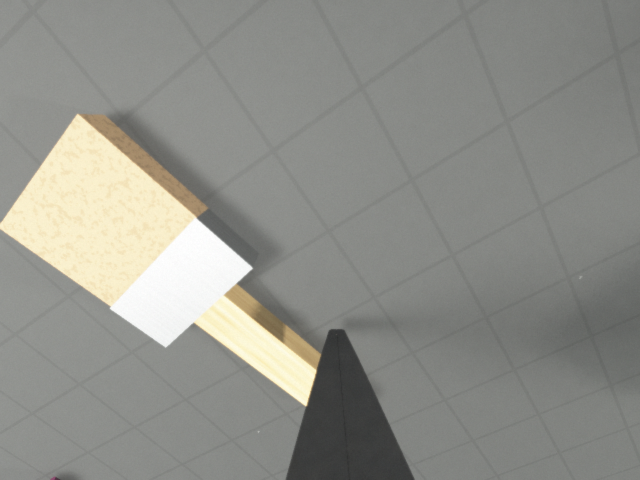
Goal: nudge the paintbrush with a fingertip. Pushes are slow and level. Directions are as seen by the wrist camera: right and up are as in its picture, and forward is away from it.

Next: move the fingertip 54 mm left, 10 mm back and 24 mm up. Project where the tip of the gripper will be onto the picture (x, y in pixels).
[201, 281]

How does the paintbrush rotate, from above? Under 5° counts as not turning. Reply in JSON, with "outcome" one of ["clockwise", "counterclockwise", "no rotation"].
{"outcome": "no rotation"}

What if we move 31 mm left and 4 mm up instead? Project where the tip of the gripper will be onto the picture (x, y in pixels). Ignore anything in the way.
[264, 325]
